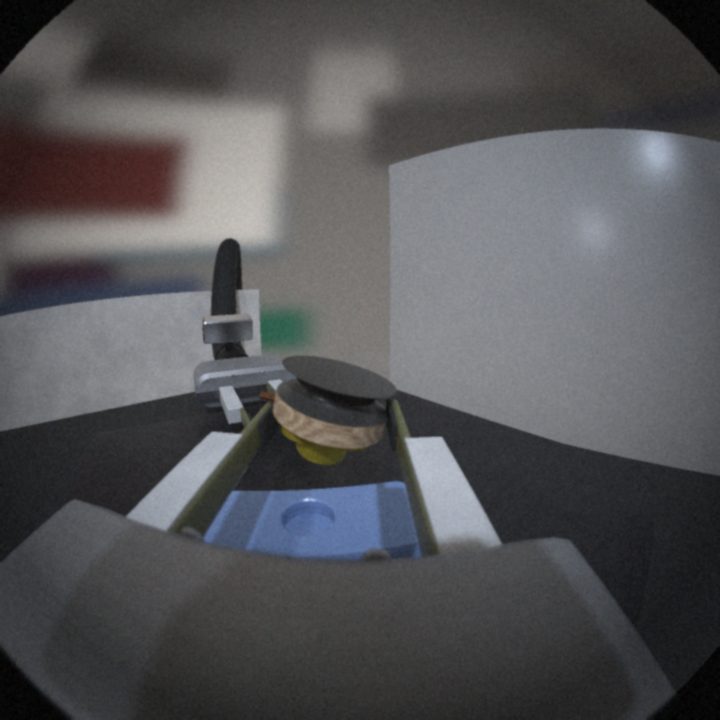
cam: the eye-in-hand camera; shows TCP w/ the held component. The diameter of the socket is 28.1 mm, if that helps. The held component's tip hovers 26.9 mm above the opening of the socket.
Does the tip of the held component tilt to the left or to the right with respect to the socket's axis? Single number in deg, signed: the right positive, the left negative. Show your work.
Tip at (320,451)
30 mm back along its center line: (332,401)
If it were straight, that would be at (317,399)
The difference has a component of 15.2 px to the right
At about 1.97 px/mm, that's 15.2 / 1.97 = 7.7 mm
Its upper end leans asin(7.7 / 30) = 15° that way, so its tip points to the left
Answer: -15
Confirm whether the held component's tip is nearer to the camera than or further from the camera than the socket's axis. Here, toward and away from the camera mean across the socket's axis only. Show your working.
Tip at (320,451), socket at (307,516)
Gap along the axis ≈ 26.9 mm
Pushed straight in, it lands at (323,490)
Its miss has a component of 24.9 px further from the camera
Scale that way ≈ 1.12 px/mm
Offset = 24.9 / 1.12 = 22.2 mm
Answer: further
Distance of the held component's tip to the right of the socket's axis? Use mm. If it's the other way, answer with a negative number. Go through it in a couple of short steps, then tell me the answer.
Tip at (320,451), socket at (307,516)
Gap along the axis ≈ 26.9 mm
Pushed straight in, it lands at (323,490)
Its miss has a component of 17.8 px to the right
Scale that way ≈ 1.81 px/mm
Offset = 17.8 / 1.81 = 9.8 mm
Answer: 9.8
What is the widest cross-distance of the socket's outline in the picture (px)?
54 px
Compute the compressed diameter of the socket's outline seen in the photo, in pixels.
35 px
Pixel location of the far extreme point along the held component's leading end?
(319,439)
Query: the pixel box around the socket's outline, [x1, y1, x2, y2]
[281, 499, 334, 534]
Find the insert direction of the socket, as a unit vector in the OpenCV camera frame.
[0.00, 0.98, 0.20]
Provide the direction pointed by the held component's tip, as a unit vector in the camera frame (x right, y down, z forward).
[-0.26, 0.95, 0.19]
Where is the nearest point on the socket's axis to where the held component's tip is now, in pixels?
(302,475)
